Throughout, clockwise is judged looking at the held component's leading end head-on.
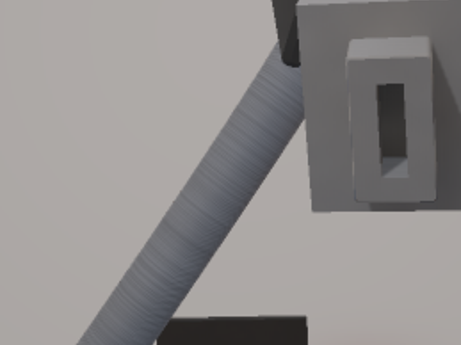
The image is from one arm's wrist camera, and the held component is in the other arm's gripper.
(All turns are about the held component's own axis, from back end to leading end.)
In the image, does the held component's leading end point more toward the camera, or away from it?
toward
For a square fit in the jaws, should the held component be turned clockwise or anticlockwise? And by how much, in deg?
20° clockwise
